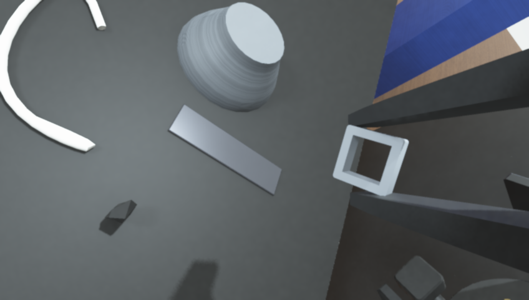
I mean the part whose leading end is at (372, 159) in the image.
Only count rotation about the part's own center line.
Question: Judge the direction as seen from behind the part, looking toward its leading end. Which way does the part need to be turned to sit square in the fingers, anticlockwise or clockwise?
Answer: Anticlockwise
